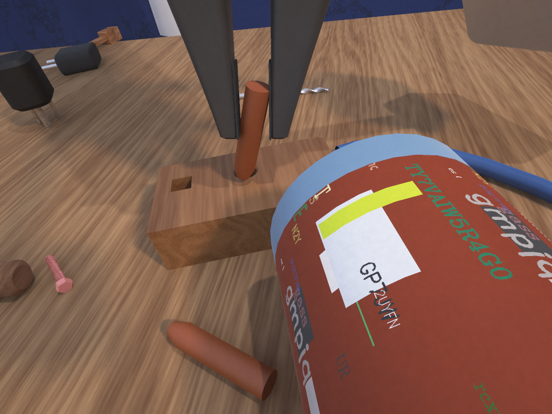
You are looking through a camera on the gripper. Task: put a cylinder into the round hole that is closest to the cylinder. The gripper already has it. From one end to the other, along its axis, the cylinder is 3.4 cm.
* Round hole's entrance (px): (245, 171)
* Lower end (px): (243, 176)
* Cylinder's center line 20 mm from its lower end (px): (251, 127)
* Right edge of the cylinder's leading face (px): (249, 176)
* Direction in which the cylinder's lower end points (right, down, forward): [-0.20, 0.71, 0.68]
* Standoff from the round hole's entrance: 2.1 mm
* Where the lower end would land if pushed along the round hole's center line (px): (244, 180)
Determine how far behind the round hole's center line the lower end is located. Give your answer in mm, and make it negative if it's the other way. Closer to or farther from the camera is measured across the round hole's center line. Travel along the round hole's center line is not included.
-5.8
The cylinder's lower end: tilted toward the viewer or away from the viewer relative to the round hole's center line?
Away
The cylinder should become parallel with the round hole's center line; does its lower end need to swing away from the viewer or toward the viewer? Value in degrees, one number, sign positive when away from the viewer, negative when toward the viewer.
-6
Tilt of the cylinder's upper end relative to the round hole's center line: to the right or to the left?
Right
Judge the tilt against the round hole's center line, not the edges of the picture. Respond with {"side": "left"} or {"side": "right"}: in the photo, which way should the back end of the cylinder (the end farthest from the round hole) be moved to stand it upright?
{"side": "left"}
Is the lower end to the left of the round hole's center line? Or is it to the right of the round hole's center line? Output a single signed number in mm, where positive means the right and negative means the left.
-1.3
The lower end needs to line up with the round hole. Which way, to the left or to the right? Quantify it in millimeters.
Right, 1.3 mm
